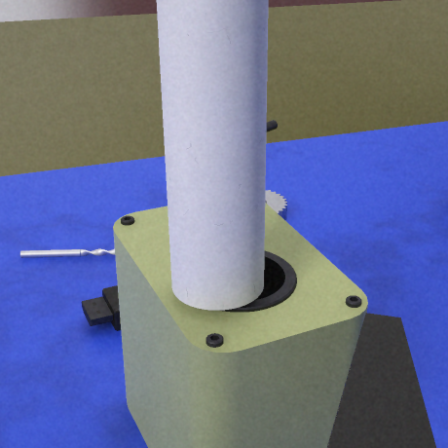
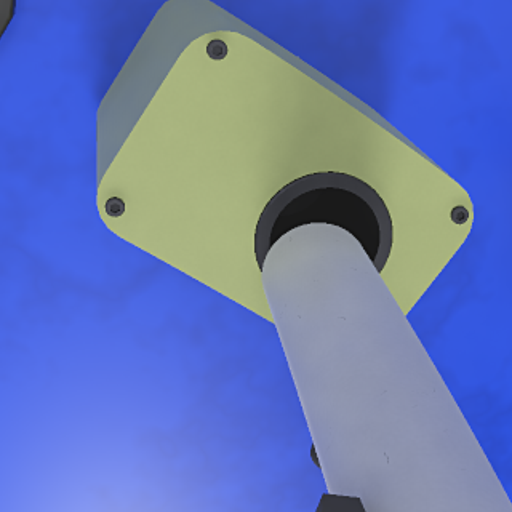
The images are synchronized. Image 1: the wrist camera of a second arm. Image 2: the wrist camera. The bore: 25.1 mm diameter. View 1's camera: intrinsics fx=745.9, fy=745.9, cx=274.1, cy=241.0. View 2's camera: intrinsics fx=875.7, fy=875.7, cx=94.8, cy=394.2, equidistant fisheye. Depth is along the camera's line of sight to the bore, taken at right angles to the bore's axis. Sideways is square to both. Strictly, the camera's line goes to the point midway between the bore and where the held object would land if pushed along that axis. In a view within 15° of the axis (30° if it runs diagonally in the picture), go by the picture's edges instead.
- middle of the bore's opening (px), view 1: [239, 275]
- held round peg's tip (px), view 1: [218, 284]
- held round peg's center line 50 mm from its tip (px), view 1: [214, 101]
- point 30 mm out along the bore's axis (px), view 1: [241, 174]
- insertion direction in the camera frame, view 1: [-0.04, 0.87, 0.49]
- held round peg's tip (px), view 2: [315, 273]
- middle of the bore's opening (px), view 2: [325, 241]
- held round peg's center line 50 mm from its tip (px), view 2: [370, 394]
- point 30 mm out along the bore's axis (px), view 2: [361, 302]
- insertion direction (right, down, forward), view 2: [0.00, -0.53, 0.85]
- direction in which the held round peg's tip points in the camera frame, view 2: [0.02, -0.53, 0.85]
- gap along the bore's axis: 0.4 mm
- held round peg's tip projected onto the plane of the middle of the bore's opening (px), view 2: [314, 273]
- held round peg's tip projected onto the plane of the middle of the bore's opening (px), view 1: [218, 286]
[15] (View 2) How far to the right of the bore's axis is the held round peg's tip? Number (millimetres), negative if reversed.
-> -5.5
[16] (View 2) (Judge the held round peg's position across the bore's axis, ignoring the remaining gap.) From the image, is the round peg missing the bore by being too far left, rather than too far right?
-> Yes
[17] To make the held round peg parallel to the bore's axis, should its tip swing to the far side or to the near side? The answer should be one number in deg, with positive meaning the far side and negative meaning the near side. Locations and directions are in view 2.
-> -1
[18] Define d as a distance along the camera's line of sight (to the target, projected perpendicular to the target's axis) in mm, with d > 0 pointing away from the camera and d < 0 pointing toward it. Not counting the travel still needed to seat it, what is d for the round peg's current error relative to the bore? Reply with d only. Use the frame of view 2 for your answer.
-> 5.4
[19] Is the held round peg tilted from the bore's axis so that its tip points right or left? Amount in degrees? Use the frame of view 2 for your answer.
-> right, 1 degree
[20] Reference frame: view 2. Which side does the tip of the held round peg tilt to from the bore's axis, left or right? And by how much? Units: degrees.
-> right, 1 degree
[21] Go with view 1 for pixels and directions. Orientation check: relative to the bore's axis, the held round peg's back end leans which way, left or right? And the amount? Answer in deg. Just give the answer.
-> left, 1 degree
